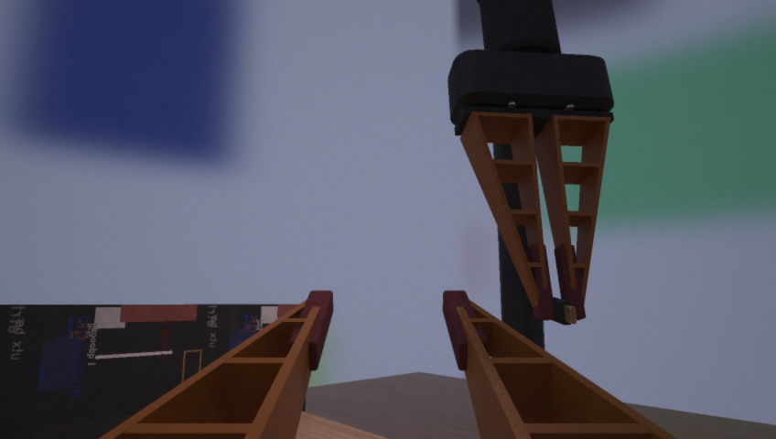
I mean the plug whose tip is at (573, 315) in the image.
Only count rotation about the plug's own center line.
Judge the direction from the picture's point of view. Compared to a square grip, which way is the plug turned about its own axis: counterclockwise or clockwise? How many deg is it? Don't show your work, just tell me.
counterclockwise, 6.3°
